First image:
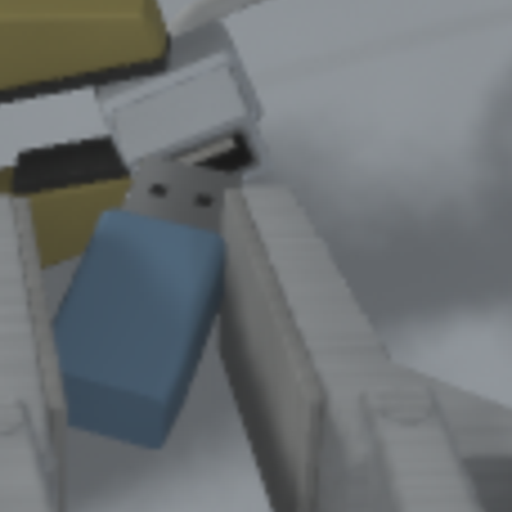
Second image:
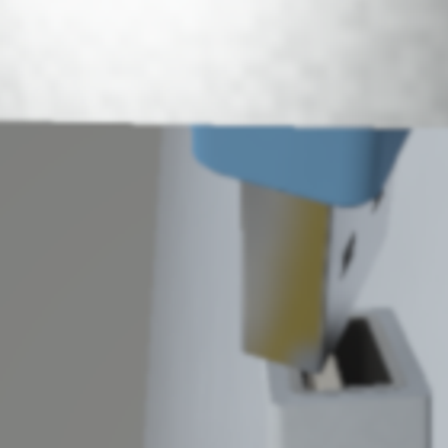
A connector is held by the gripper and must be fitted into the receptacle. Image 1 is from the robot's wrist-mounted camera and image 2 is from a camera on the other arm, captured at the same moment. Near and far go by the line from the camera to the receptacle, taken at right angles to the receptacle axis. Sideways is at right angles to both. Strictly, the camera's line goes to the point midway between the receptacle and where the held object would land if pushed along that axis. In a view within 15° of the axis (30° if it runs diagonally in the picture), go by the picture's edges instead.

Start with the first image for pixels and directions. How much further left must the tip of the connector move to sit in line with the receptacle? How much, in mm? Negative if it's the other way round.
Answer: -1

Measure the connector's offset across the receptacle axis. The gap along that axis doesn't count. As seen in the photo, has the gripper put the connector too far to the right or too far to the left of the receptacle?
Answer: It has put it too far to the left.

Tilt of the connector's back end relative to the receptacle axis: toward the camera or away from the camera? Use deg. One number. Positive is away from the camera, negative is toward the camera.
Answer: 5

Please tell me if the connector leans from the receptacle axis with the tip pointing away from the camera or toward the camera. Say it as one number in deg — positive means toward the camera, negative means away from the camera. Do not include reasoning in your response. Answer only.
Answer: 5

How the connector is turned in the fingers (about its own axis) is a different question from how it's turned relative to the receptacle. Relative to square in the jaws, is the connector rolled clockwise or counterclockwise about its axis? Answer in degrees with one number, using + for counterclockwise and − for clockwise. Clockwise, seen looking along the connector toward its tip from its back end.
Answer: 3

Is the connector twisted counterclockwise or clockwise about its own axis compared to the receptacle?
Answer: clockwise

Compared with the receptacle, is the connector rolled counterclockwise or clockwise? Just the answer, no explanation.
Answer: clockwise

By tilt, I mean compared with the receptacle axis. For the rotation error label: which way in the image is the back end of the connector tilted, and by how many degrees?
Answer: Left, 27°

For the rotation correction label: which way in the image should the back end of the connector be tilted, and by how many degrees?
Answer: Right, 27°

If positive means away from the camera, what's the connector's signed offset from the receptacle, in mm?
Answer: -1 mm

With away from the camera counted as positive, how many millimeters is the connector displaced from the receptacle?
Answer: -1 mm

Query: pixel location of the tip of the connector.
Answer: (193, 177)

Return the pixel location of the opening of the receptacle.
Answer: (200, 166)

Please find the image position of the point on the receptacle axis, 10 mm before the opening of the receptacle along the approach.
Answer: (215, 208)

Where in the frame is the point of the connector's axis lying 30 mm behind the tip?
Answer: (118, 361)

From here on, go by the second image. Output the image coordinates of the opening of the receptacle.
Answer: (338, 351)

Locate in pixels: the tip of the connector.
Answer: (317, 293)

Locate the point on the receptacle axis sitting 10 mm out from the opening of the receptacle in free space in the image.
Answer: (332, 172)

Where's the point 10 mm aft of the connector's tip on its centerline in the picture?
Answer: (326, 139)

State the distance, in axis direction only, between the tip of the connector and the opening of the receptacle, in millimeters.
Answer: 4 mm

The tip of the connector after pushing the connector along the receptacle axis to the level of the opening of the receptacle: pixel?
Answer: (320, 358)

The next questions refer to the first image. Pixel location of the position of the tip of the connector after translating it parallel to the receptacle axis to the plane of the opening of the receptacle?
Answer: (188, 162)
